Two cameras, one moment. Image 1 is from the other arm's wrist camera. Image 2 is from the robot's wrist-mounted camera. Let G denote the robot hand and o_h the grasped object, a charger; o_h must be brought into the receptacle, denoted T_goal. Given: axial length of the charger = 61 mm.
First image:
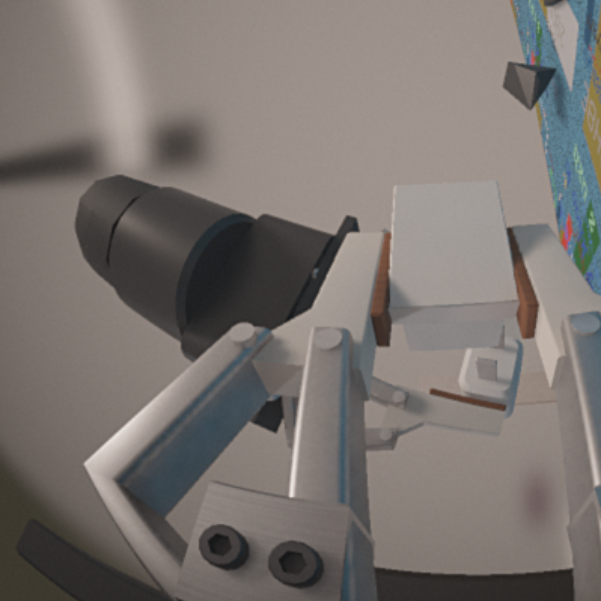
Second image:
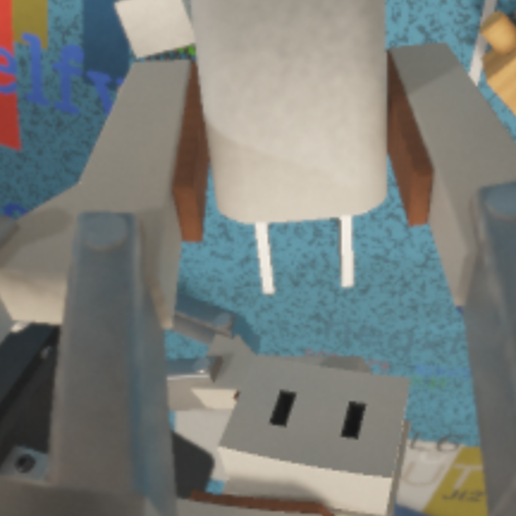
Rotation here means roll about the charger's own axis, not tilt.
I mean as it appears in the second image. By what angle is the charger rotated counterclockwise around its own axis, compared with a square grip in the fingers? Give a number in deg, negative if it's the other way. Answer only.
0
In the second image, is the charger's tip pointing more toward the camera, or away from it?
Away
